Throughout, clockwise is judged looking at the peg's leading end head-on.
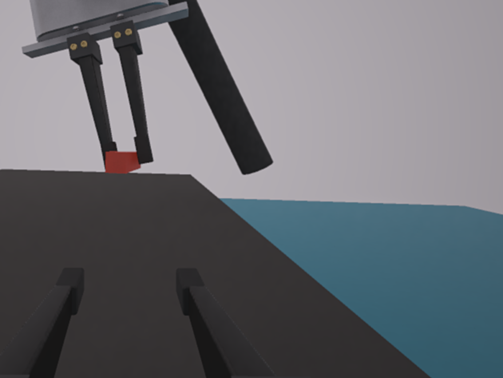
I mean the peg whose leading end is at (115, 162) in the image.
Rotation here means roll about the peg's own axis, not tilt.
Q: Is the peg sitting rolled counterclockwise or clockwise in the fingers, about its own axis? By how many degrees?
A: clockwise, 13°
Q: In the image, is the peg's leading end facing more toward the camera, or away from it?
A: toward
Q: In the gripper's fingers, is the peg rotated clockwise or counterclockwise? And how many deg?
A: clockwise, 13°
